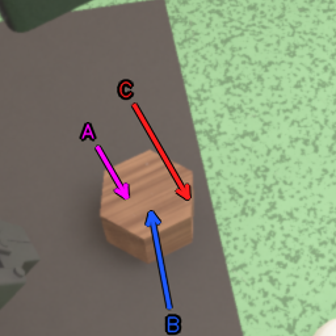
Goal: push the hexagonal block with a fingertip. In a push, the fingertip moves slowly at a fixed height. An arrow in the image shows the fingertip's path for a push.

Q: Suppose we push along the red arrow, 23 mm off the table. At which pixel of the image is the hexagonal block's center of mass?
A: [149, 206]

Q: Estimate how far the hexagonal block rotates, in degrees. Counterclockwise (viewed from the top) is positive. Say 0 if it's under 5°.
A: -49
